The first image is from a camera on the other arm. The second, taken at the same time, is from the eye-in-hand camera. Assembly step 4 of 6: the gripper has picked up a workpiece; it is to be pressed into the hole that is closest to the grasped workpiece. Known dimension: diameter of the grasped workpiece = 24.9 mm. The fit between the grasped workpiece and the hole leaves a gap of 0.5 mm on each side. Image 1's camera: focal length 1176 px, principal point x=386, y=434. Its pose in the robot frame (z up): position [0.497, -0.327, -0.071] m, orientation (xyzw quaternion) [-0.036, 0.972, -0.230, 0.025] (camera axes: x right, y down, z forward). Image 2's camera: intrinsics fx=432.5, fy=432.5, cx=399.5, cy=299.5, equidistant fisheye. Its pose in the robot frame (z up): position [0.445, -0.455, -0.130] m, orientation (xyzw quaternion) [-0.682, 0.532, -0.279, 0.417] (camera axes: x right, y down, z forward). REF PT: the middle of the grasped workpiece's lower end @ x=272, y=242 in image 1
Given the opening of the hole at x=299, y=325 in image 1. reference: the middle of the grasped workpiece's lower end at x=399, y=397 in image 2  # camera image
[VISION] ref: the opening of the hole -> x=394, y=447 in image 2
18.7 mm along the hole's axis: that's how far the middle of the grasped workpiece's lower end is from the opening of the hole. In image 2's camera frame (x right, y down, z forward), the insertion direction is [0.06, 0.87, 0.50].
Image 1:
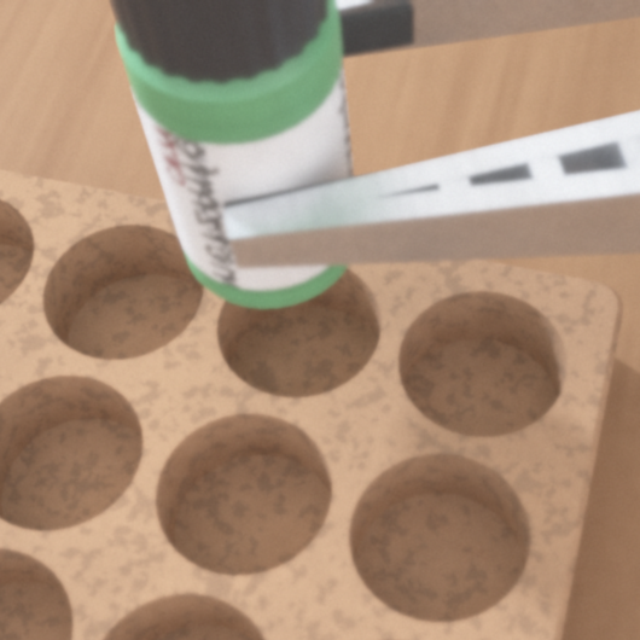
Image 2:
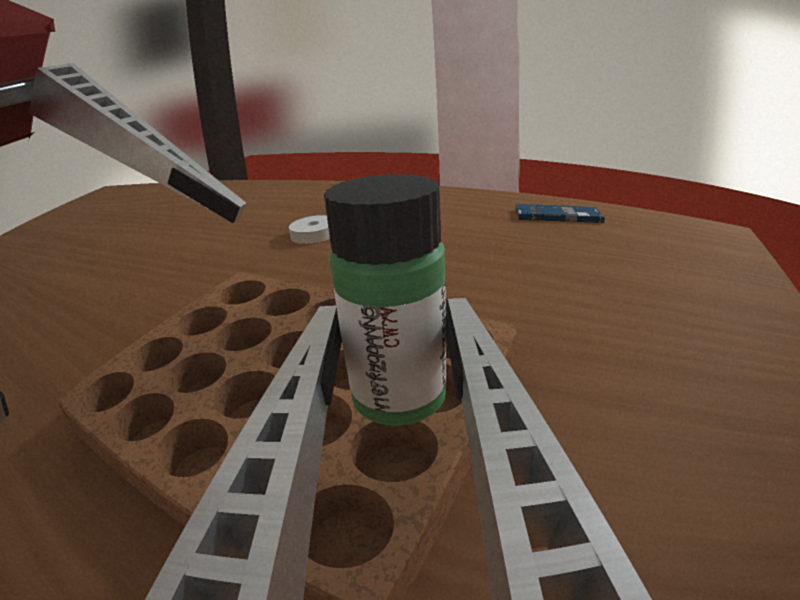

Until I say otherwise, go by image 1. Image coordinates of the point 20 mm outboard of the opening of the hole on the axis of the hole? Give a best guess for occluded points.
x=285, y=250

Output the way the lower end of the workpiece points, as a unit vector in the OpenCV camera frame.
[0.04, 0.45, 0.89]

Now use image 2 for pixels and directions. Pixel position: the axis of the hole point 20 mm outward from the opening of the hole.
x=388, y=397

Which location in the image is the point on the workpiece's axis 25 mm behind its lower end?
x=392, y=318

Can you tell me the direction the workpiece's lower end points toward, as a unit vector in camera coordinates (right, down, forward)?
[0.06, 0.87, 0.49]

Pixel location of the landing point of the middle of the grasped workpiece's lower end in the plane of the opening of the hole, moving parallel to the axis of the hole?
x=403, y=442

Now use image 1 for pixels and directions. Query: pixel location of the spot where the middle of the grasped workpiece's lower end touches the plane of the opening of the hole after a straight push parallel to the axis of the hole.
x=286, y=313

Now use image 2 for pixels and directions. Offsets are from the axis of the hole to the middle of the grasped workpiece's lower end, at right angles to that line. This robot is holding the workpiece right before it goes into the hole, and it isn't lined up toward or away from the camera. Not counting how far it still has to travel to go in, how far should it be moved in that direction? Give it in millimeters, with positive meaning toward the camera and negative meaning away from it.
+1.3 mm

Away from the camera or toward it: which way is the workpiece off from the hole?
away

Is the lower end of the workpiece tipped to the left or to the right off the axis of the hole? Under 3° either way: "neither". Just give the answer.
neither

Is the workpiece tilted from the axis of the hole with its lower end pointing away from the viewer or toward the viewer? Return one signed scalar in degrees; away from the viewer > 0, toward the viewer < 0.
0

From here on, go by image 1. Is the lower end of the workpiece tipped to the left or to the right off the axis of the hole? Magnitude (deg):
0°

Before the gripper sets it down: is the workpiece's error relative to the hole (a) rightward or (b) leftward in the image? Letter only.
b

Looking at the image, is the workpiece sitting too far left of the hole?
Yes
